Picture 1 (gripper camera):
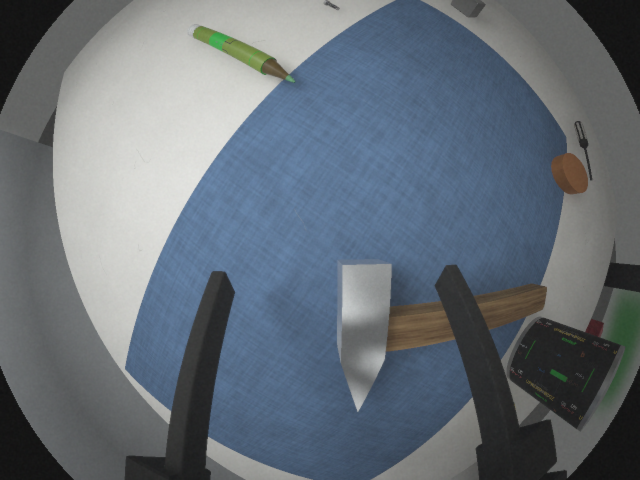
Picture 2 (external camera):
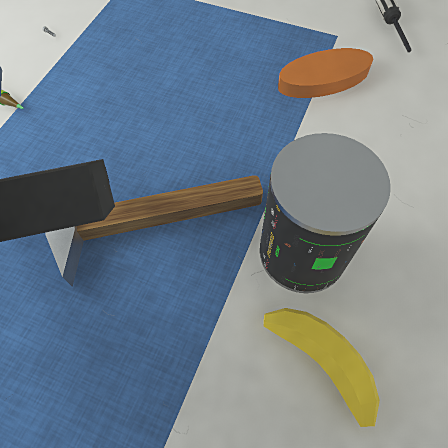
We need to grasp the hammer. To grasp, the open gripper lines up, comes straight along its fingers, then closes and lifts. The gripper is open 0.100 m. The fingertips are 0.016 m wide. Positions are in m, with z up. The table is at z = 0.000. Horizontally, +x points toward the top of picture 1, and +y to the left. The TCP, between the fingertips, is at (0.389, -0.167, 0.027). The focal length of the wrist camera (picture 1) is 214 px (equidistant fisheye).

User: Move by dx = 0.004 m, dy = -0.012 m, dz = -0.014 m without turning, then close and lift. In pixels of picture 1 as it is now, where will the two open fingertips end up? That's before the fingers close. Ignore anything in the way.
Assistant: (263, 268) and (443, 262)

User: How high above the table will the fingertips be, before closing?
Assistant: 0.013 m

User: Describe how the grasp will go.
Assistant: It's held firmly, and lifts cleanly.
